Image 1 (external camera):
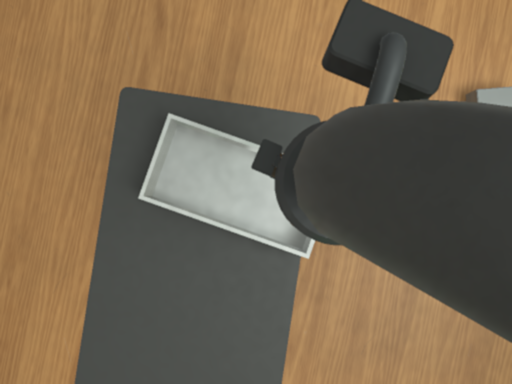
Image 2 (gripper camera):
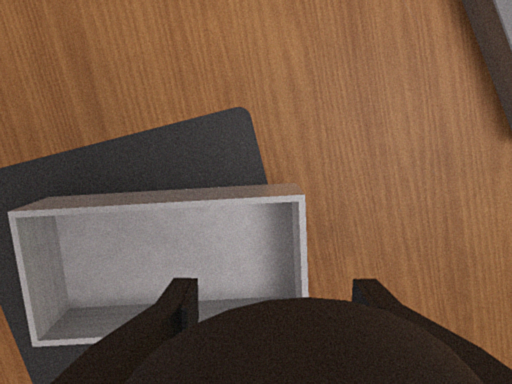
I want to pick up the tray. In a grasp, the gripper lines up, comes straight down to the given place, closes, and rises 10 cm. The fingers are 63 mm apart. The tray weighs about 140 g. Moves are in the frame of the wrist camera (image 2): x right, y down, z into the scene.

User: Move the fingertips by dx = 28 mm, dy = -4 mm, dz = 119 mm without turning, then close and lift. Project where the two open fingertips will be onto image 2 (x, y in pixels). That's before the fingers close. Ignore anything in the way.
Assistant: (261, 246) and (347, 247)

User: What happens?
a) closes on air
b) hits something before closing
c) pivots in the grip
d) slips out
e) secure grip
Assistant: e
